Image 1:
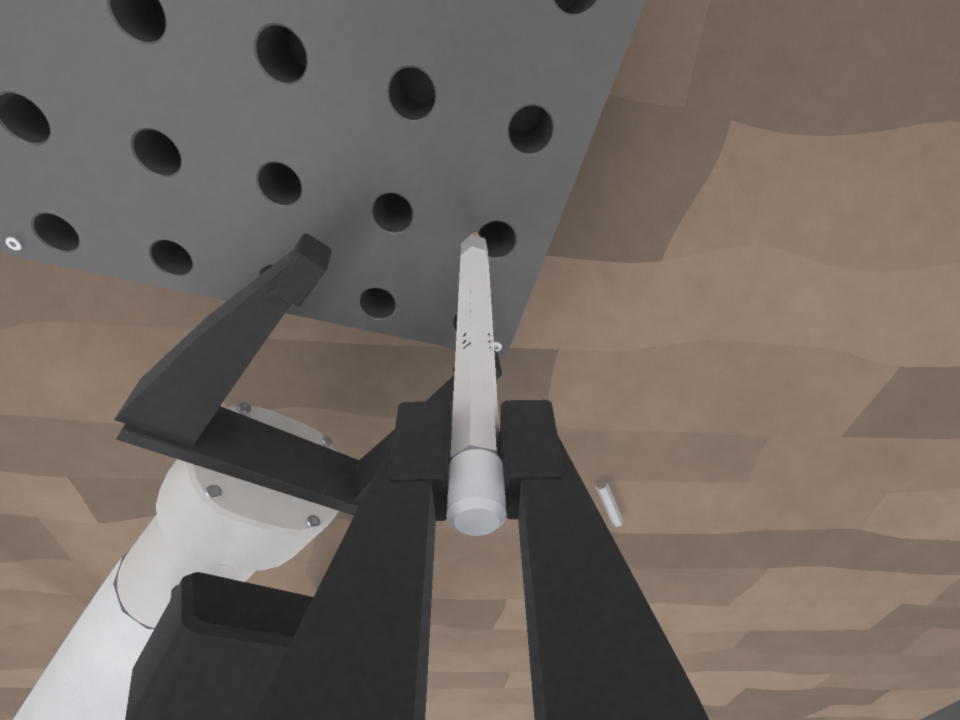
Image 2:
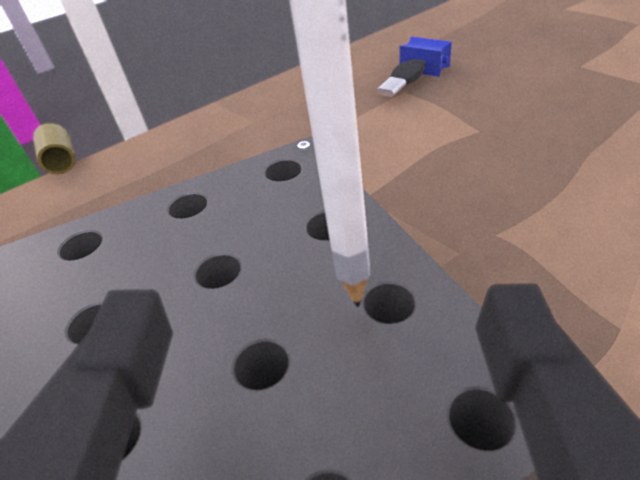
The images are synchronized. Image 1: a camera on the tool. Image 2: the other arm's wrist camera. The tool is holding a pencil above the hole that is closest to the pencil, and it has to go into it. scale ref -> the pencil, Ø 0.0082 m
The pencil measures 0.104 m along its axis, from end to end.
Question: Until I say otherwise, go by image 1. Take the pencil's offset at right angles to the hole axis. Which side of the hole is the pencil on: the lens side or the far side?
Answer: the lens side
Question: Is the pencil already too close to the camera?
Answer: Yes
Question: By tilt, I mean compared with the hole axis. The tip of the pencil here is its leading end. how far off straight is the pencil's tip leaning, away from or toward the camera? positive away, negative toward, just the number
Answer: +2°
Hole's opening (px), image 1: (496, 240)
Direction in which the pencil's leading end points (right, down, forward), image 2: [0.12, 0.72, 0.68]
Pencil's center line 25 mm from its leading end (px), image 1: (474, 266)
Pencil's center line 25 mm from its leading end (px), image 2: (347, 226)
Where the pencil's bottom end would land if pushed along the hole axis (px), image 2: (358, 310)
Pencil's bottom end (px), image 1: (474, 232)
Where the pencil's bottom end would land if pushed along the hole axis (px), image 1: (474, 230)
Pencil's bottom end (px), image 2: (357, 305)
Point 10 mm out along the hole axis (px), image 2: (388, 274)
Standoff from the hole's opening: 1.9 mm
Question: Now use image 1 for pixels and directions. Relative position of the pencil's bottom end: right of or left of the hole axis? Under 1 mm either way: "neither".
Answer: Left
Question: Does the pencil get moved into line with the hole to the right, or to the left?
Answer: right
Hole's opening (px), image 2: (389, 301)
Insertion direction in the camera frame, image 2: [0.10, 0.71, 0.69]
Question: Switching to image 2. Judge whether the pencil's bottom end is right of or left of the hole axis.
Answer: Left
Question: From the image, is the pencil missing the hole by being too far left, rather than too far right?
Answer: Yes
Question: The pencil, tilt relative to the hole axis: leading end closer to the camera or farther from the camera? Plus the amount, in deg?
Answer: 1° closer
